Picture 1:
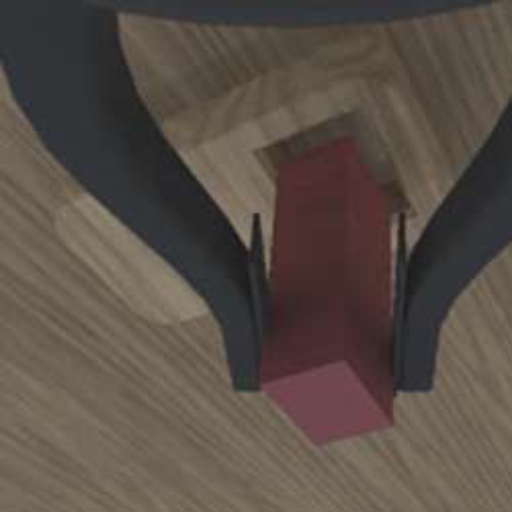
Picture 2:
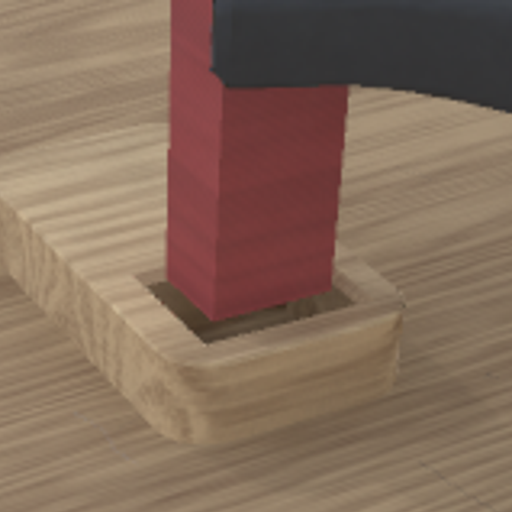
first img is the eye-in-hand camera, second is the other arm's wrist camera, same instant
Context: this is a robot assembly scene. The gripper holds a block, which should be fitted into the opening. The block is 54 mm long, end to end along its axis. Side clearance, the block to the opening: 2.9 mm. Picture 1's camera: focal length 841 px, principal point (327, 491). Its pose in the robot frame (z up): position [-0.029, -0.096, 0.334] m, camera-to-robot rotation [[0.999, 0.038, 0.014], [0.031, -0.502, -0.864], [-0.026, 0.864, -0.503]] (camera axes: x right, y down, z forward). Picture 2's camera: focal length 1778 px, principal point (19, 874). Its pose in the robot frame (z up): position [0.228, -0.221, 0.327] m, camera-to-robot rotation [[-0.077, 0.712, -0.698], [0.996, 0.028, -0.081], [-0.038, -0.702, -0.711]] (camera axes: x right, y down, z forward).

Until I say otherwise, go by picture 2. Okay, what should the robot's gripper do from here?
It's lined up and straight, so slide it straight in.

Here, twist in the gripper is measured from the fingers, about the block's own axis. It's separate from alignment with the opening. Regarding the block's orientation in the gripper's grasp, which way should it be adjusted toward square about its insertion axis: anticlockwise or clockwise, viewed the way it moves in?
Clockwise

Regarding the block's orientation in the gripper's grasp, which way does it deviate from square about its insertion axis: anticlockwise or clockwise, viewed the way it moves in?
Anticlockwise
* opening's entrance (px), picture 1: (338, 183)
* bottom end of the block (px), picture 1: (335, 186)
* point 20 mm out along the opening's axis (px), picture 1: (336, 255)
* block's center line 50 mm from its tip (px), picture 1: (329, 385)
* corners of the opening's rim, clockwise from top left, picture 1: (260, 153), (360, 111), (411, 212), (321, 244)
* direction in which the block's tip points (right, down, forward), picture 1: [0.03, -0.86, 0.50]
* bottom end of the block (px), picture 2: (247, 284)
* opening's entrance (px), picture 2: (251, 287)
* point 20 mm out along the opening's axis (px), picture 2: (259, 157)
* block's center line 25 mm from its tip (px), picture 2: (256, 119)
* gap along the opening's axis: 0.2 mm
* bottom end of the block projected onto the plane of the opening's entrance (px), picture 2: (247, 285)
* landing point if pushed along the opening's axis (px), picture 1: (335, 186)
